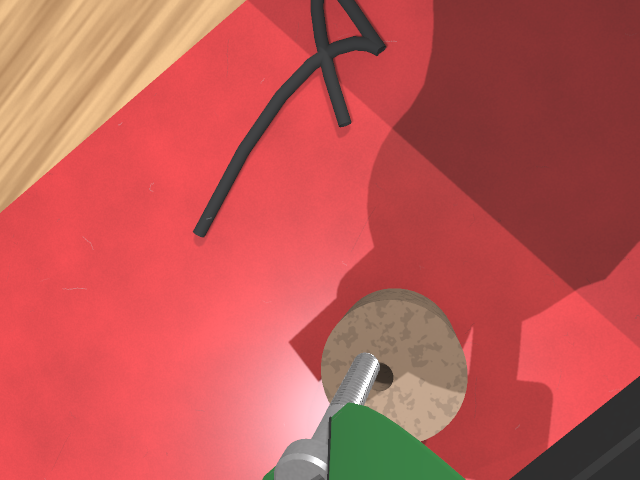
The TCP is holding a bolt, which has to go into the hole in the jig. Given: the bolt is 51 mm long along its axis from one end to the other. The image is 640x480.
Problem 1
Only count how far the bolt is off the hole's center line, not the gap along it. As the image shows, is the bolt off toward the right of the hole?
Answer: No
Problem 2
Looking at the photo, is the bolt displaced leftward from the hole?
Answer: Yes
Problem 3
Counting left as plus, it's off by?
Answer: 4 mm
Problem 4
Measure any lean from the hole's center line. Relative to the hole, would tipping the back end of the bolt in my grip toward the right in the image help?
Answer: Yes
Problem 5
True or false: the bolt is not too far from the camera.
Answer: True
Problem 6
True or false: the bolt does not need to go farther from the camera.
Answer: False
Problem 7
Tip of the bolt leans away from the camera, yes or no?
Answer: No
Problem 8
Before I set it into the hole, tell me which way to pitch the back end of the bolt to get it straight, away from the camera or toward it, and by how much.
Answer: Toward the camera by 17°
